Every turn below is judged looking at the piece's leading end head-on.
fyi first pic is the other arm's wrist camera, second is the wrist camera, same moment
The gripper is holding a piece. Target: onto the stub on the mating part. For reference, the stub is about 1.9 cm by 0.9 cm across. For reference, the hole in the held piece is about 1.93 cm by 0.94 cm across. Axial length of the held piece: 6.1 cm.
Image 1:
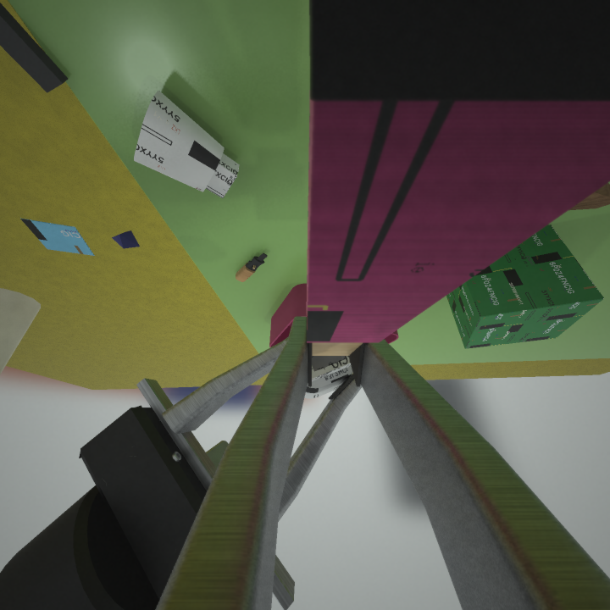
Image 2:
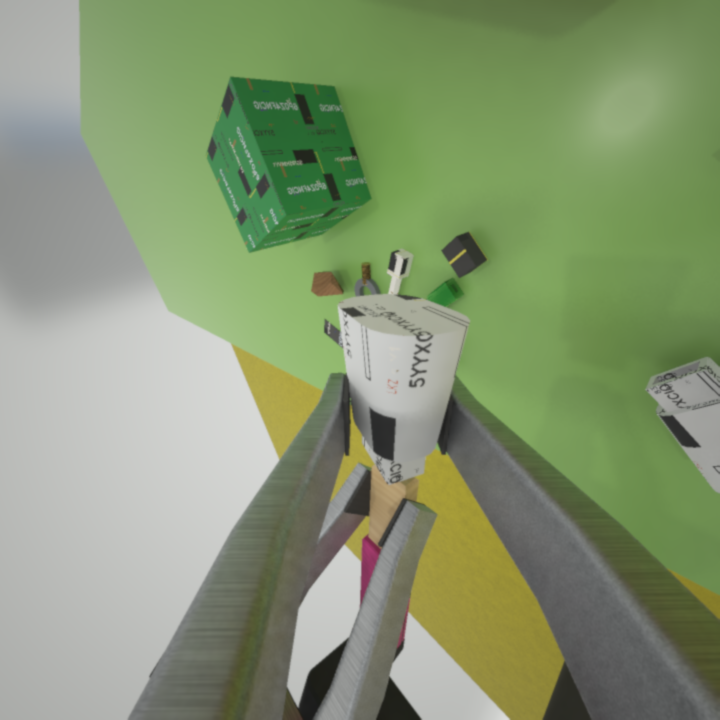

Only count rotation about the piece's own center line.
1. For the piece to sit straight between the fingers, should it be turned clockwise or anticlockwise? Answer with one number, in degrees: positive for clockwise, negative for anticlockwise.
-21.8

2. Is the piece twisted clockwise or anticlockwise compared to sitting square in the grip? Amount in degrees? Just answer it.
21.8° clockwise
